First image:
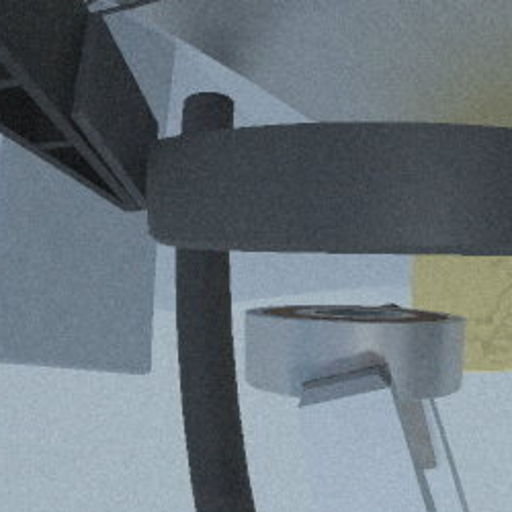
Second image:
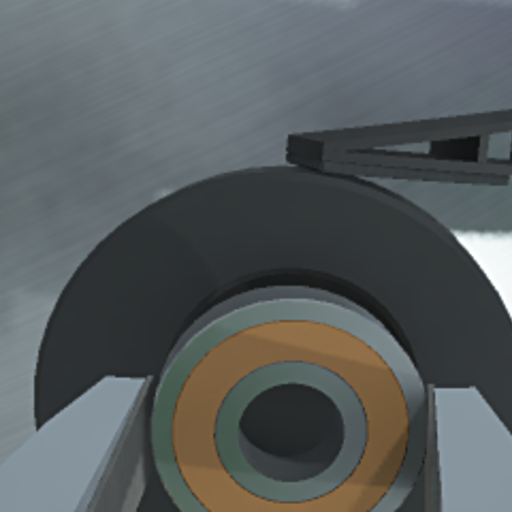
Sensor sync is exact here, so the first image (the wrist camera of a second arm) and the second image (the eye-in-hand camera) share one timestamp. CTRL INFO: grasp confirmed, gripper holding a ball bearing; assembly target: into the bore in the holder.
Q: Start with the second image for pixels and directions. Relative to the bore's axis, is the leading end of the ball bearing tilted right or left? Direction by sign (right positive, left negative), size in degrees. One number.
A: -6
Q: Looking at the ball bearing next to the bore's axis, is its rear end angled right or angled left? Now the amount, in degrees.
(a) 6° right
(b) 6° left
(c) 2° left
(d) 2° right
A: a
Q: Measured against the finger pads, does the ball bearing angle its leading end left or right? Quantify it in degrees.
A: left, 9°
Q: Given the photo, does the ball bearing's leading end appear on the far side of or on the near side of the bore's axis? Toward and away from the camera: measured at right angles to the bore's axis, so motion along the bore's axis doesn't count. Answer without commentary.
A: near side
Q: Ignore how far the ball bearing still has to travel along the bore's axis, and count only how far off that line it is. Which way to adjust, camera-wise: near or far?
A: Far.
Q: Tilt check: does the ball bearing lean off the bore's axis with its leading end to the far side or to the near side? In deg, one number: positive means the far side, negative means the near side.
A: 3
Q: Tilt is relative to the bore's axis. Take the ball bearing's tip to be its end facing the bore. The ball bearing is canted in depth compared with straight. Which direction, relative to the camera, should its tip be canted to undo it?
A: Toward the camera
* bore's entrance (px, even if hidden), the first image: [361, 230]
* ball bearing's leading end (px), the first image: [355, 312]
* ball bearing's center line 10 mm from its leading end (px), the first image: [353, 368]
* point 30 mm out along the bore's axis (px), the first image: [361, 395]
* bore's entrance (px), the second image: [290, 391]
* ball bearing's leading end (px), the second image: [286, 410]
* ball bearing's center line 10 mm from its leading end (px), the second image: [290, 429]
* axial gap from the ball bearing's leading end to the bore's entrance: 14.6 mm
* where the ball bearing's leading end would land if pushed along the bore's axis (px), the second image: [291, 385]
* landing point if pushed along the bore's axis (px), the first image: [355, 230]
